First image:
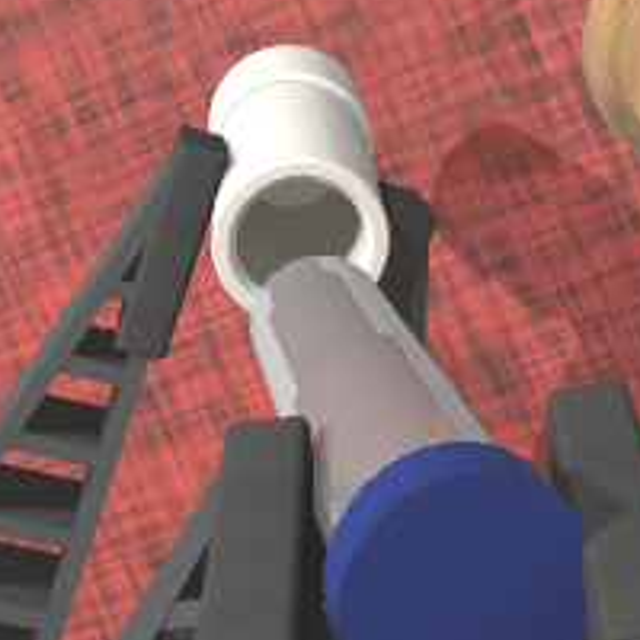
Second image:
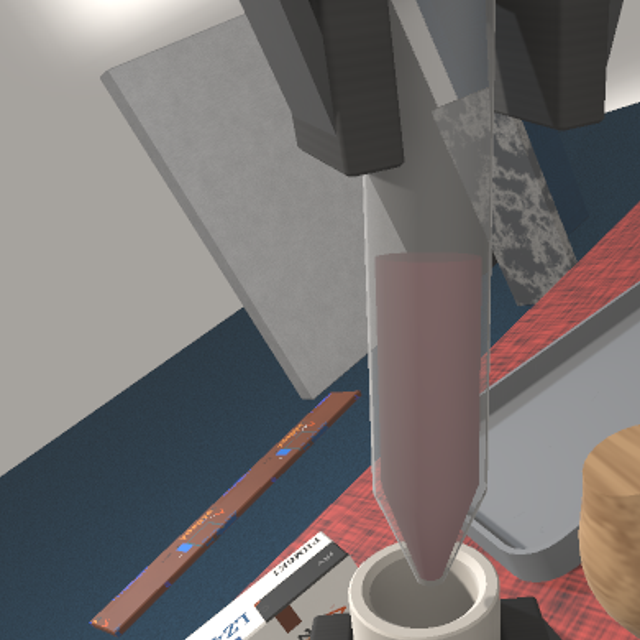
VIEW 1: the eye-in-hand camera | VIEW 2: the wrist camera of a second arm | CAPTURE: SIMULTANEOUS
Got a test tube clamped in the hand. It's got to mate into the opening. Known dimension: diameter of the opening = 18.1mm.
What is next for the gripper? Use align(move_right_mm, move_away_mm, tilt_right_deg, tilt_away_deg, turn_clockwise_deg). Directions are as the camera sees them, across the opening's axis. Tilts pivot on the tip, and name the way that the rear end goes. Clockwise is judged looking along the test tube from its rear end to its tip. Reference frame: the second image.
align(-1.1, 4.6, -3, -9, 0)
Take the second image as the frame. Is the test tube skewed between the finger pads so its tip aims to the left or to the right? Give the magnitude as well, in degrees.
12° left
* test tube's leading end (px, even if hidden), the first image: x=300, y=289
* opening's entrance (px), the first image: x=302, y=244
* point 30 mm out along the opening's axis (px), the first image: x=312, y=338
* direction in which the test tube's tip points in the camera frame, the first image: [-0.27, -0.07, 0.96]
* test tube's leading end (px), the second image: x=430, y=579
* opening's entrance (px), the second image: x=424, y=583
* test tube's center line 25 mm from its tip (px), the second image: x=429, y=426
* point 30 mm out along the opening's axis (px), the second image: x=412, y=421
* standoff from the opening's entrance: 4.6 mm
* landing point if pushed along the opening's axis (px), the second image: x=432, y=601
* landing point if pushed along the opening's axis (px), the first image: x=299, y=276
